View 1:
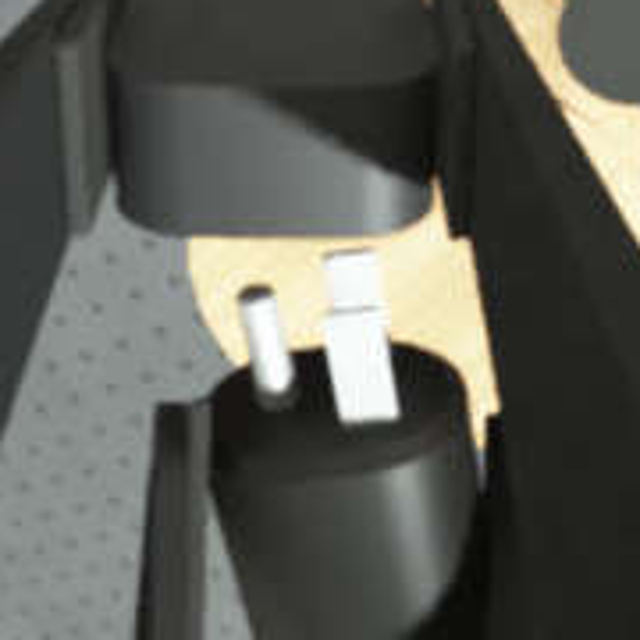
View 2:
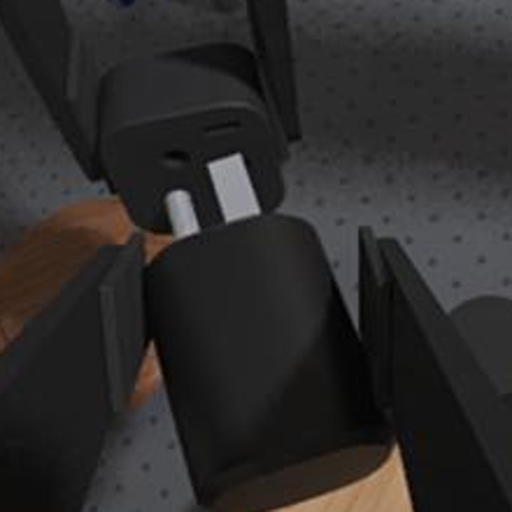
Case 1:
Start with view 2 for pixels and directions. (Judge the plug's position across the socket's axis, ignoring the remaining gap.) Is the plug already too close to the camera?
Yes
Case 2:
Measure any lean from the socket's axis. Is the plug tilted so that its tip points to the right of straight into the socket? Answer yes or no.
no
